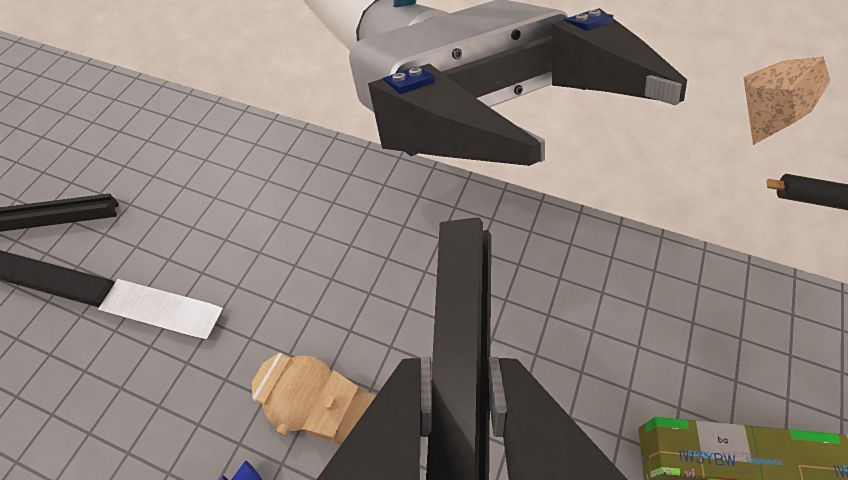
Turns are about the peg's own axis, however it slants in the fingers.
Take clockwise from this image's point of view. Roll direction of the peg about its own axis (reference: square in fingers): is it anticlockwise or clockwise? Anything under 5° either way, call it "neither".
anticlockwise

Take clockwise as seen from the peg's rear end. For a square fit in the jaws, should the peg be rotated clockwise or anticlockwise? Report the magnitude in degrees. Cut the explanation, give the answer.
clockwise, 23°

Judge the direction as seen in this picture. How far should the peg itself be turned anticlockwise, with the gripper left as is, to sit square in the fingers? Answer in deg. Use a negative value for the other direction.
-23

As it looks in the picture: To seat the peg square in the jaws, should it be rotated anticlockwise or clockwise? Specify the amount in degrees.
clockwise, 23°
